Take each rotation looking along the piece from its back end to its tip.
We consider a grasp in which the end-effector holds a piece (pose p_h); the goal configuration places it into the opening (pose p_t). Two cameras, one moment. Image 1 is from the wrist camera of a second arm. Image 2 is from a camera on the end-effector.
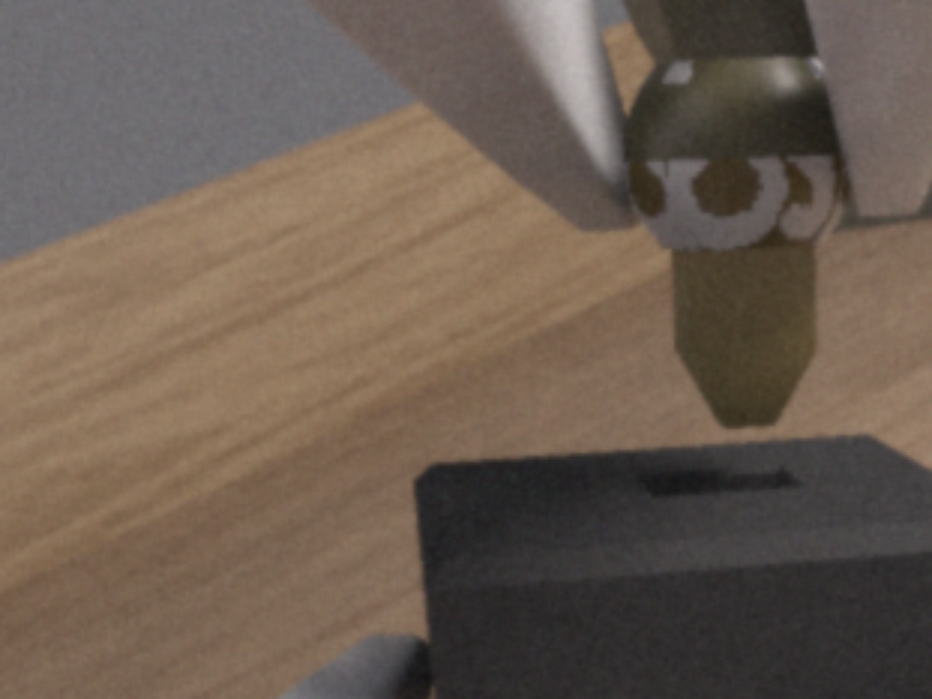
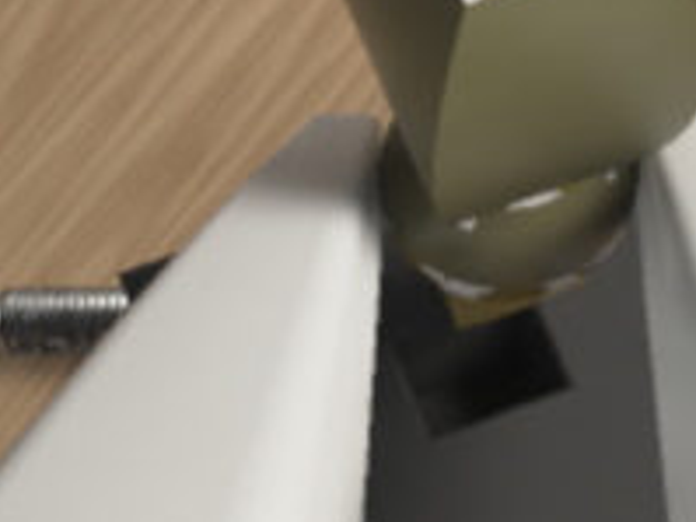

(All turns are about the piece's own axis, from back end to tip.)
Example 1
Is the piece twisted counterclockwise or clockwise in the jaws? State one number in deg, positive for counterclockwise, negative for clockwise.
21

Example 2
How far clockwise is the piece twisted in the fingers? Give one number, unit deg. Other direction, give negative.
-21
